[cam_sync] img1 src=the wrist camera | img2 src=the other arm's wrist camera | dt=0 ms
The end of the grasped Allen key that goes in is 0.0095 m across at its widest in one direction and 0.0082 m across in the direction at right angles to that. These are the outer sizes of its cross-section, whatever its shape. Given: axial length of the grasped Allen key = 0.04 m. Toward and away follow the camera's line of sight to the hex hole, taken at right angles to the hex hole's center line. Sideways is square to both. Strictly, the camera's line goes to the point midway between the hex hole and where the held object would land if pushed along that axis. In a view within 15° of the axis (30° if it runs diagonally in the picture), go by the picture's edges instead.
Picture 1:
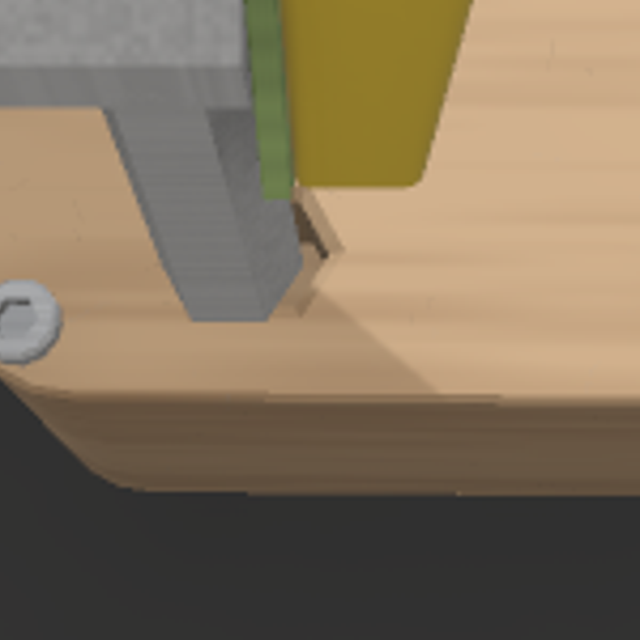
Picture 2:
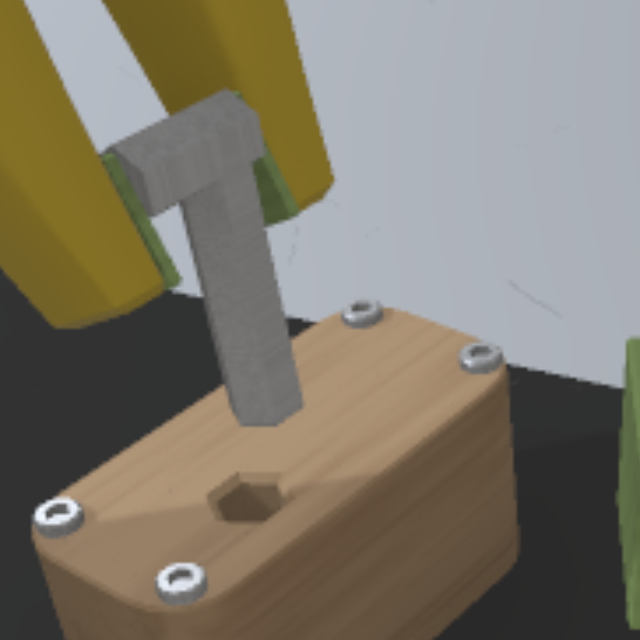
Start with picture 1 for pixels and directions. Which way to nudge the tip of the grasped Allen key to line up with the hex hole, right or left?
right
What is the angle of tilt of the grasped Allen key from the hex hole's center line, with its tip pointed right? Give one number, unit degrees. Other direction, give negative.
-3
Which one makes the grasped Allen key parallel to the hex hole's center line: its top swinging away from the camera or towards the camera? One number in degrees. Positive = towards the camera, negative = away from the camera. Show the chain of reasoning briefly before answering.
Tip at (233, 268)
30 mm back along its center line: (171, 59)
If it were straight, that would be at (158, 99)
The difference has a component of 32.7 px away from the camera
At about 17.03 px/mm, that's 32.7 / 17.03 = 1.9 mm
Its top leans asin(1.9 / 30) = 4° that way, so its tip points towards the camera
Final answer: 4
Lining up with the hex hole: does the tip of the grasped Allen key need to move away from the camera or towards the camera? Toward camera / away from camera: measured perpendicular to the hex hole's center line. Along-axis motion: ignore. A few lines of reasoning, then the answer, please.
Picture 1: tip at (233, 268), hex hole at (263, 249)
Picture 2: tip at (268, 410), hex hole at (250, 496)
Let g be the gap along the axis, d the offset away from picture 1's camera, and s the offset to the right in picture 1
s ≈ -2.4 mm
In picture 1 it looks -0.4 mm out along the axis: 0.33 g + 0.94 d + 0.02 s = -0.4
In picture 2 it looks 10.0 mm out along the axis: 0.8 g + 0.28 d + 0.54 s = 10.0
Solving: g = 16.2 mm, d = -6.1 mm
Final answer: away
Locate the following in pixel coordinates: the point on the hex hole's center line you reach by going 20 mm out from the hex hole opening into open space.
(228, 157)
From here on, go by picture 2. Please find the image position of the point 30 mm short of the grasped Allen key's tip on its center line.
(215, 185)
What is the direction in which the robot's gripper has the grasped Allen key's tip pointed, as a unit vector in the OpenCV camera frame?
[0.11, 0.81, 0.57]
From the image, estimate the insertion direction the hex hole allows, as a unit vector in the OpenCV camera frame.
[0.06, 0.78, 0.62]
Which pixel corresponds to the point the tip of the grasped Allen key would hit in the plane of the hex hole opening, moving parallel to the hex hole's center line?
(287, 512)
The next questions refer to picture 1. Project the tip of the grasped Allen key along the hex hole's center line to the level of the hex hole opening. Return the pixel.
(262, 333)
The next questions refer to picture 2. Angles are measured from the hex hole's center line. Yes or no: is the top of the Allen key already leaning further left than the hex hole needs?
yes
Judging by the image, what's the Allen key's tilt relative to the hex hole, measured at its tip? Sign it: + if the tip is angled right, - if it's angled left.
2°
